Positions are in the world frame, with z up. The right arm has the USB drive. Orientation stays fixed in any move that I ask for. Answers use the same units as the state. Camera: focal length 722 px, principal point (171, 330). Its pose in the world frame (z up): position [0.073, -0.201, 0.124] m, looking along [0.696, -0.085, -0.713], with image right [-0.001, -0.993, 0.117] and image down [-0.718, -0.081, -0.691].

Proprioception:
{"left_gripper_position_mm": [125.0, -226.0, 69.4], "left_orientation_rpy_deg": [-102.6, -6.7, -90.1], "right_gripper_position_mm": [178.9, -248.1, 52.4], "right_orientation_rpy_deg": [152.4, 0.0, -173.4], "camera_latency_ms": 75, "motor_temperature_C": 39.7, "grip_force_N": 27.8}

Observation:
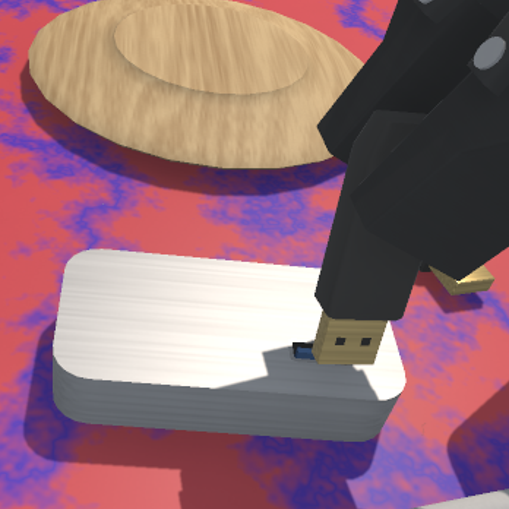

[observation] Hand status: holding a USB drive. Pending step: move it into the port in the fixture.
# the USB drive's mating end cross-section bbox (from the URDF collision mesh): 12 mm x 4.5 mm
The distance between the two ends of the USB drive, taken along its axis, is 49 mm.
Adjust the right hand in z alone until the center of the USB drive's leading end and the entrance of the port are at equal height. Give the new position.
[178.9, -248.1, 47.3]
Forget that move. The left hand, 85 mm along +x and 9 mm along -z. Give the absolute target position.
[210.0, -226.0, 60.4]
